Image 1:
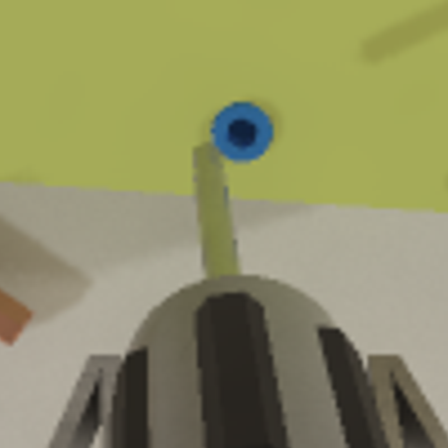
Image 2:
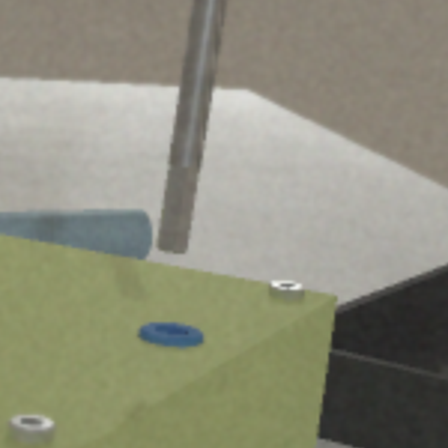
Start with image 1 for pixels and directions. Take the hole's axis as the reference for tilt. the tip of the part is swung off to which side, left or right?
left
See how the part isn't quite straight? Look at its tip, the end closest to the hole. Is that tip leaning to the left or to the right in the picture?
Left
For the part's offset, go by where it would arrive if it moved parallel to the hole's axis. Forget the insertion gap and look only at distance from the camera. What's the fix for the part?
Move it toward the camera.
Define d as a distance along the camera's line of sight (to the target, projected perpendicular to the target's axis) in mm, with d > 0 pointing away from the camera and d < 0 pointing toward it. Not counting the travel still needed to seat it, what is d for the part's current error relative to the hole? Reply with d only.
1.0
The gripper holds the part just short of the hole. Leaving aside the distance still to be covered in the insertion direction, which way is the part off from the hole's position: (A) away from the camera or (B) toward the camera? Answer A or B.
A
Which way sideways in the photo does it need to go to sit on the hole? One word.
right
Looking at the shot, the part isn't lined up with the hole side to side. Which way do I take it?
Right
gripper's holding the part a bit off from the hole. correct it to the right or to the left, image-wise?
to the right
